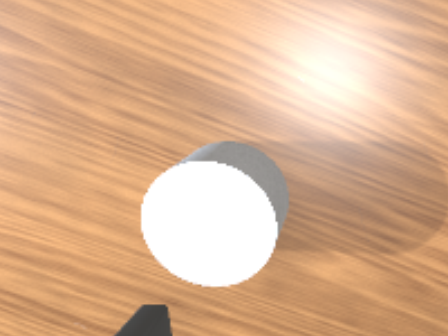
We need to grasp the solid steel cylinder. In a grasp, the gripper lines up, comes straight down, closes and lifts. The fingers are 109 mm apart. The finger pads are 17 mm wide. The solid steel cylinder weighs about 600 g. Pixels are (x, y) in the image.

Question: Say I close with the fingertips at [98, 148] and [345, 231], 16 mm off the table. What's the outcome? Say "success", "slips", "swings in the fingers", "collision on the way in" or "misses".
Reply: success
